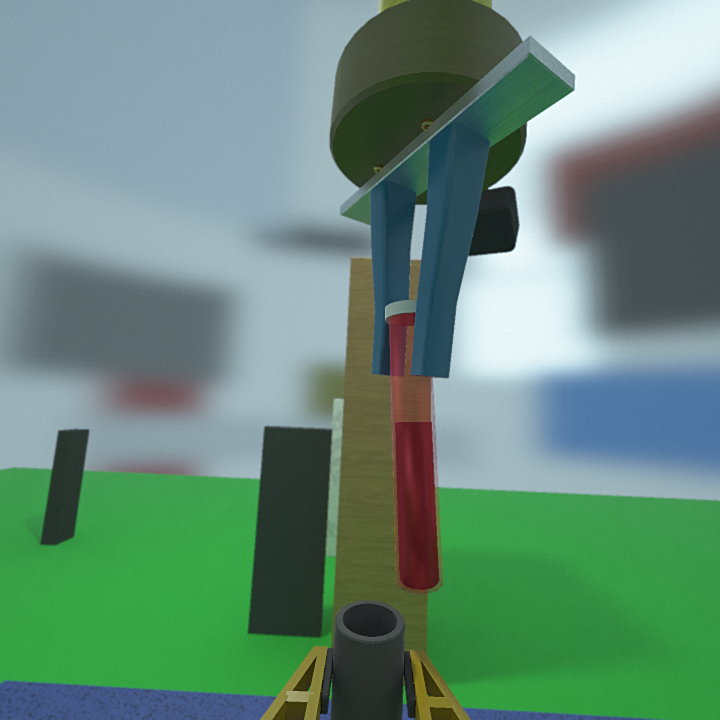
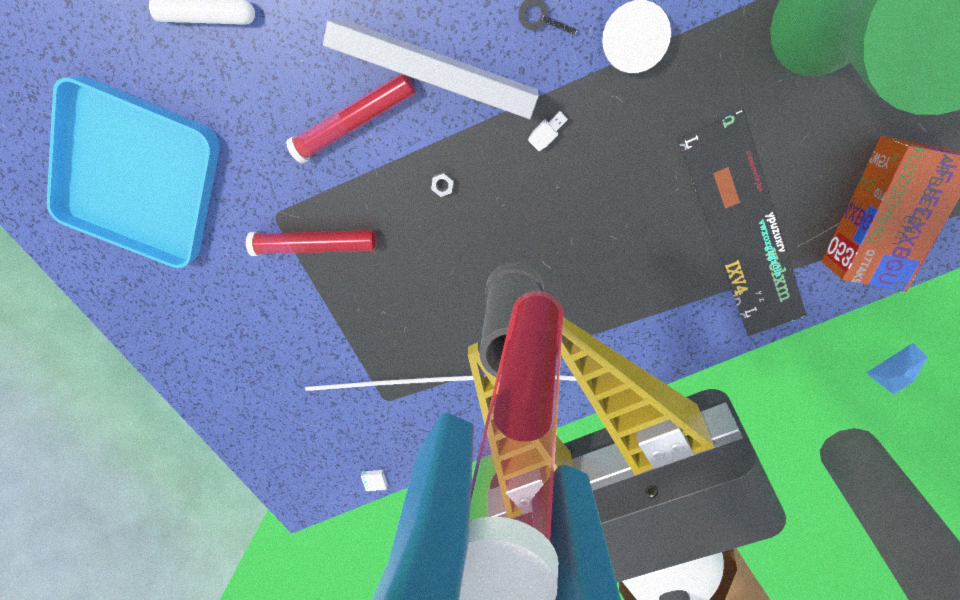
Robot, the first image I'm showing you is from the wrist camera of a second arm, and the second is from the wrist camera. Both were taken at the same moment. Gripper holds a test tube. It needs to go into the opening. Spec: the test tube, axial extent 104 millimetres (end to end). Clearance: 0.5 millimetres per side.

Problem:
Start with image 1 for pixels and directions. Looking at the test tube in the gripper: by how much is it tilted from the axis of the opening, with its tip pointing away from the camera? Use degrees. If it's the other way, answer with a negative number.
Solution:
-3
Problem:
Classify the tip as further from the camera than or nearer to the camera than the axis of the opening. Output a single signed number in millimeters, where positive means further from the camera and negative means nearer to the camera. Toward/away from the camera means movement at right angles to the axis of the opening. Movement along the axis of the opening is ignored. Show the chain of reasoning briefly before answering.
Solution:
Image 1: tip at (419, 584), opening at (369, 618)
Image 2: tip at (537, 312), opening at (510, 355)
Let g be the gap along the axis, d the offset away from image 1's camera, and s the offset to the right in image 1
s ≈ 16.5 mm
In image 1 it looks 11.1 mm out along the axis: 0.88 g + 0.48 d - 0.03 s = 11.1
In image 2 it looks -14.7 mm out along the axis: 0.53 g - 0.76 d - 0.39 s = -14.7
Solving: g = 5.2 mm, d = 14.5 mm
=> 14.5
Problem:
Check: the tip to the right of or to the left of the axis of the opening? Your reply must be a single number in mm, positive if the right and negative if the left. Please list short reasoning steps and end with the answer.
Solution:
Tip at (419, 584), opening at (369, 618)
Gap along the axis ≈ 5.2 mm
Pushed straight in, it lands at (419, 599)
Its miss has a component of 48.7 px to the right
Scale that way ≈ 2.95 px/mm
Offset = 48.7 / 2.95 = 16.5 mm
=> 16.5
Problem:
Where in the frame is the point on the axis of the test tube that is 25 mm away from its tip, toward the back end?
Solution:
(416, 510)
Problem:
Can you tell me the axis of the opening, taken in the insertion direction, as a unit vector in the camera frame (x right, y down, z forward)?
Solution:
[-0.04, 0.99, -0.13]
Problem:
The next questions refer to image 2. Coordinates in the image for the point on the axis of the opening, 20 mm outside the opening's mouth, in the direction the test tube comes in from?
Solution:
(508, 388)
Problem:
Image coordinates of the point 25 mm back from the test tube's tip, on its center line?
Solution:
(532, 350)
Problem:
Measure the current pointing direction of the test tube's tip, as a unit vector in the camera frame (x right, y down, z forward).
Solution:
[0.15, -0.42, 0.89]
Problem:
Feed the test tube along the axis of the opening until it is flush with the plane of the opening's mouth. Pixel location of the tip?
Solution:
(537, 305)
